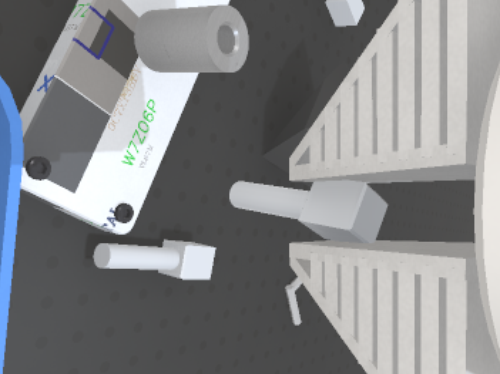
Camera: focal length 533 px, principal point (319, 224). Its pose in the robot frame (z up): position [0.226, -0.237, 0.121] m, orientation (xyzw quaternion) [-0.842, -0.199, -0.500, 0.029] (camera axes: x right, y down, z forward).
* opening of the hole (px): (228, 39)
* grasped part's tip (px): (239, 194)
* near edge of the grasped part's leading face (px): (229, 195)
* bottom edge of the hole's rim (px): (228, 53)
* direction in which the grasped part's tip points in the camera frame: [-0.77, -0.15, 0.62]
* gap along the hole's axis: 8.0 mm
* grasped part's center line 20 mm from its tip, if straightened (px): (308, 205)
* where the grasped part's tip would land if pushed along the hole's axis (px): (214, 190)

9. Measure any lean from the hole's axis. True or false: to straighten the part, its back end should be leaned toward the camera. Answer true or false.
false

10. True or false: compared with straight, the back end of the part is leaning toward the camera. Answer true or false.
true

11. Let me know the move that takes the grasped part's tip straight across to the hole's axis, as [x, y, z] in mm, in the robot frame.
[-14.9, 33.9, 0.0]

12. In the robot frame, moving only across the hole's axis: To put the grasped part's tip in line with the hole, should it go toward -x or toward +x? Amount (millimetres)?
14.9 mm -x

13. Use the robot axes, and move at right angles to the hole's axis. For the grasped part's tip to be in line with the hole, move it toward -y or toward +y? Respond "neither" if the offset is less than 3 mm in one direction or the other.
+y

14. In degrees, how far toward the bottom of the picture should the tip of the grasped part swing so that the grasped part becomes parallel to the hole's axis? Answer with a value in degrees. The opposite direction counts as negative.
-1

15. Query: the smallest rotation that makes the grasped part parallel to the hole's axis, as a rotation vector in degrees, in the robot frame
[-3, 8, 0]

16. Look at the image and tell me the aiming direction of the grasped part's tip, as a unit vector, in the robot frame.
[0.13, 0.05, -0.99]

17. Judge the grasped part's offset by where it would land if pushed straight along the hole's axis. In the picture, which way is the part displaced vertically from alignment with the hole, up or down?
Down

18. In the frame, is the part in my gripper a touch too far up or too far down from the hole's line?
down
